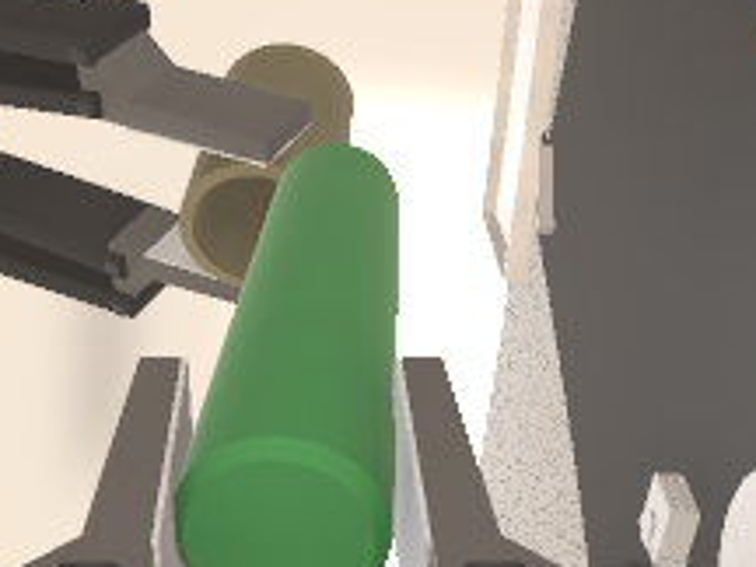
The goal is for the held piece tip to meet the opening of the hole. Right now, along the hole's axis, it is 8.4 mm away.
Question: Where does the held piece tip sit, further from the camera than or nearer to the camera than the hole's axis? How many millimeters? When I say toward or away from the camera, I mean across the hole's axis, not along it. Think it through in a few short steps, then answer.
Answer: Tip at [338, 198], hole at [256, 230]
Gap along the axis ≈ 8.4 mm
Pushed straight in, it lands at [340, 178]
Its miss has a component of 67.0 px nearer to the camera
Scale that way ≈ 3.44 px/mm
Offset = 67.0 / 3.44 = 19.5 mm
Answer: 19.5 mm nearer

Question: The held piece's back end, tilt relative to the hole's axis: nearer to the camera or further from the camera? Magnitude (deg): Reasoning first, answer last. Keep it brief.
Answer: If it were straight, the held piece would be seen about 35° from end-on
It's seen about 19° from end-on
Its back end leans 35 - 19 = 16° nearer to the camera, so its tip points further from the camera
Answer: 16° nearer

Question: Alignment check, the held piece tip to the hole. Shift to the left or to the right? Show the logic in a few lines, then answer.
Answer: Tip at [338, 198], hole at [256, 230]
Gap along the axis ≈ 8.4 mm
Pushed straight in, it lands at [340, 178]
Its miss has a component of 72.9 px to the right
Scale that way ≈ 4.27 px/mm
Offset = 72.9 / 4.27 = 17.1 mm
Answer: Left

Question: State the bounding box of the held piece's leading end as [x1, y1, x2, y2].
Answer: [286, 149, 390, 246]

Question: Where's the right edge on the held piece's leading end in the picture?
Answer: [389, 208]

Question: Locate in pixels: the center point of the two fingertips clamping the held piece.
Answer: [291, 420]

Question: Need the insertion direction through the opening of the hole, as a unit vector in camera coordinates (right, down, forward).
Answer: [0.10, -0.77, 0.64]

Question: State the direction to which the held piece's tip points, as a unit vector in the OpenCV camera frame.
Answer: [0.09, -0.56, 0.82]

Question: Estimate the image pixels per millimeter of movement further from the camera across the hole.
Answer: 3.3

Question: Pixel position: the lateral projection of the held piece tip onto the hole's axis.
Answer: [252, 251]
